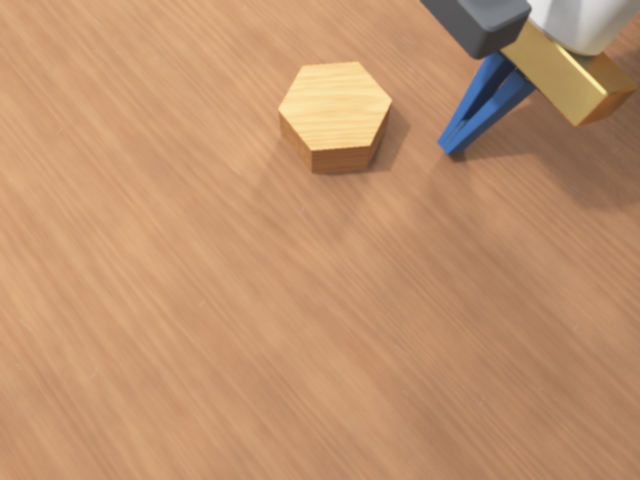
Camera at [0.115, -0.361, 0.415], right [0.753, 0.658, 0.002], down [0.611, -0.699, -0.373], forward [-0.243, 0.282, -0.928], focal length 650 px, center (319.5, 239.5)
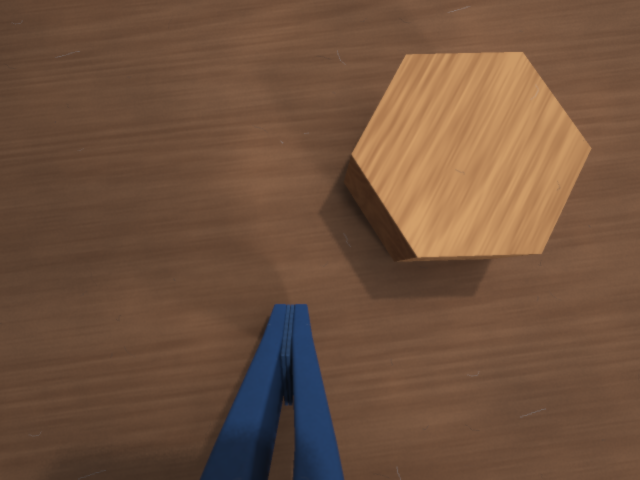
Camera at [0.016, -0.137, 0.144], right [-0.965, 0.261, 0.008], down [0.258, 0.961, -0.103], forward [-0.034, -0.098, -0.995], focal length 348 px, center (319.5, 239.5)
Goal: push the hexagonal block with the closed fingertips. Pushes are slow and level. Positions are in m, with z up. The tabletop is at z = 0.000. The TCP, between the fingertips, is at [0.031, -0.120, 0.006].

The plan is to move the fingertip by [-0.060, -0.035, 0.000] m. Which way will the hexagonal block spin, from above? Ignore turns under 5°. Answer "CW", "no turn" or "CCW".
no turn

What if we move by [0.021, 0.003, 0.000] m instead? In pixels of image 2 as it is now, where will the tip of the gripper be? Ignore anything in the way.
[240, 350]

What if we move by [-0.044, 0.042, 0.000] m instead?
[432, 405]

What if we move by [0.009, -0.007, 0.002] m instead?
[264, 317]

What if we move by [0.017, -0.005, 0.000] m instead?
[245, 326]
